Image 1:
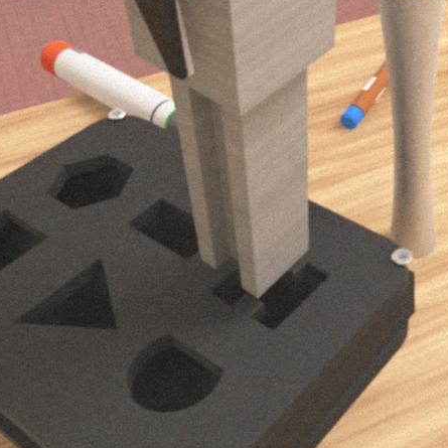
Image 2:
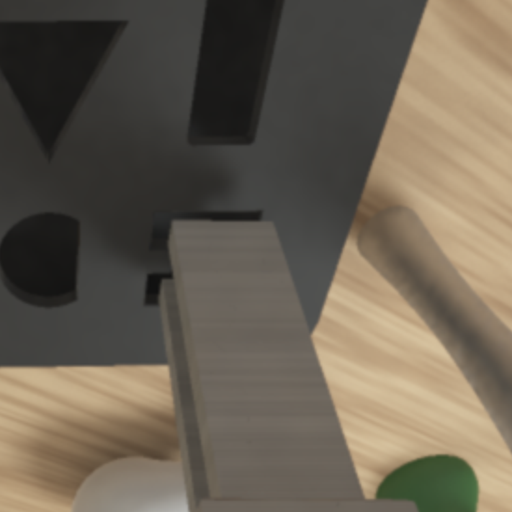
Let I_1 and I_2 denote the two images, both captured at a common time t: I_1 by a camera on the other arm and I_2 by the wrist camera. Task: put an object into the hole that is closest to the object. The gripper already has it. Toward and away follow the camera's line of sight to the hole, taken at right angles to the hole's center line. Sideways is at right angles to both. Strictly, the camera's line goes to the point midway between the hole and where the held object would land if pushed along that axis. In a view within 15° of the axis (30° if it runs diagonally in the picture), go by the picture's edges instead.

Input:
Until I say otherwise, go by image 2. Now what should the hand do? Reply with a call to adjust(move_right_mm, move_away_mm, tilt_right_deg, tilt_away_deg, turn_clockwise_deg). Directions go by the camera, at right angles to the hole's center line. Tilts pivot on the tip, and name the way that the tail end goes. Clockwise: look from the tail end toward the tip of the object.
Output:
adjust(-2.7, 4.2, 6, -7, 0)
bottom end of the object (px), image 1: (255, 254)
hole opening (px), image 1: (270, 283)
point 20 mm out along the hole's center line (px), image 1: (261, 238)
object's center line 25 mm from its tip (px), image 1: (250, 201)
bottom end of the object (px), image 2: (212, 262)
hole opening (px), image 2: (199, 260)
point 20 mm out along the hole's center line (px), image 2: (215, 302)
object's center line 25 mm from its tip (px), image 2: (228, 332)
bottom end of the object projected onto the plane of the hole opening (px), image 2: (204, 243)
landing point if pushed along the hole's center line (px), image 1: (259, 275)
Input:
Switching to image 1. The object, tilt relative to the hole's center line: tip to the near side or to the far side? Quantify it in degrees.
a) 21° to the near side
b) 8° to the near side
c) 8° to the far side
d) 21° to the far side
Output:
c
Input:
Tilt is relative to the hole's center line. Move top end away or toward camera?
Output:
away
